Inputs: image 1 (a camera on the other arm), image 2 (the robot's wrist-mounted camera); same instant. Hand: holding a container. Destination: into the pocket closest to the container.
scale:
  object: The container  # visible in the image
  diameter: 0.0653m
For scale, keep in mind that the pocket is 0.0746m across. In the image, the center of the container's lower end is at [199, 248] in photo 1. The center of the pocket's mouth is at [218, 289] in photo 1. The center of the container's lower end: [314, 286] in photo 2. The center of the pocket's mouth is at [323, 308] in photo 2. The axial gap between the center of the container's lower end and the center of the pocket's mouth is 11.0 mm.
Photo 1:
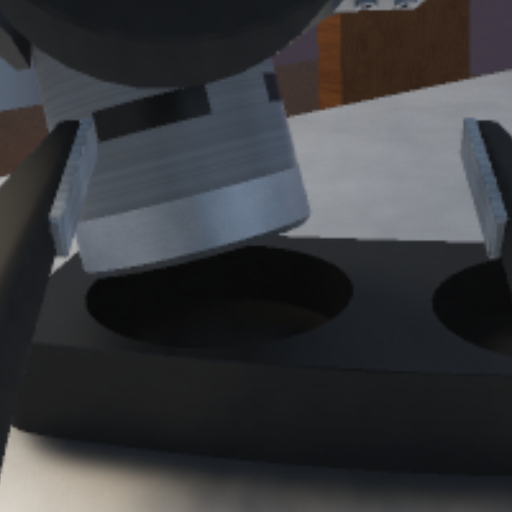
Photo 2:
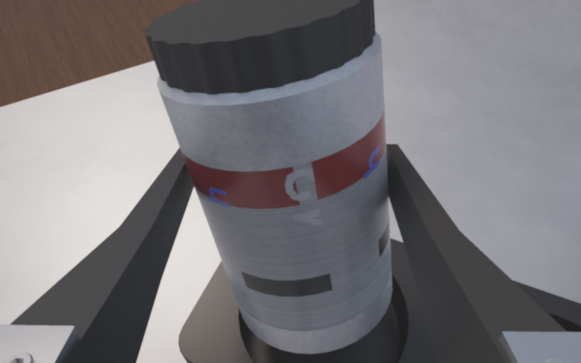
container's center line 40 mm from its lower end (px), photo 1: [163, 109]
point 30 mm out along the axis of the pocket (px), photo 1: [213, 186]
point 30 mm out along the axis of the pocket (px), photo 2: [328, 277]
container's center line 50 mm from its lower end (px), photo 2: [295, 194]
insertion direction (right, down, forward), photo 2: [-0.01, 0.63, 0.77]
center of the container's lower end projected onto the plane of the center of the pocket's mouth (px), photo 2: [313, 297]
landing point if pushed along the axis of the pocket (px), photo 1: [201, 284]

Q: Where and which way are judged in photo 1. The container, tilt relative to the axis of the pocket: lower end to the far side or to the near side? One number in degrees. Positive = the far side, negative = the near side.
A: -14.7

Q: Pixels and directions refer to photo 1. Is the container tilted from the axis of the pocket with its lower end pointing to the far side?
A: no

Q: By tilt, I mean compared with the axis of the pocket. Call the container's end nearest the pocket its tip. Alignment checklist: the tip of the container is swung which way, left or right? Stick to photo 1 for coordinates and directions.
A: right

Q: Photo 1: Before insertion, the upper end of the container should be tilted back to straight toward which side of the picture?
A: Right

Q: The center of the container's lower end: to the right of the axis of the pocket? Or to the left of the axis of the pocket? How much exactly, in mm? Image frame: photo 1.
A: left, 4.8 mm

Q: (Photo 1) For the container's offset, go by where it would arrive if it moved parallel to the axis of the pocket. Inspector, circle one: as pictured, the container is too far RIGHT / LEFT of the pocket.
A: Left

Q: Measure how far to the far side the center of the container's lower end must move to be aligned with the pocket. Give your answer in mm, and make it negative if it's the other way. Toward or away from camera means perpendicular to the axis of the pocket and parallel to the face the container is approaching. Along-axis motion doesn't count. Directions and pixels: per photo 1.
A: -4.7

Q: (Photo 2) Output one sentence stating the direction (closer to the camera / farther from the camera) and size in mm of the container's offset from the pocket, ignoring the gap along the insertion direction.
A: The container is 4.3 mm farther from the camera.

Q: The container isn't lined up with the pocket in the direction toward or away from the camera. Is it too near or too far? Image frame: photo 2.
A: Too far
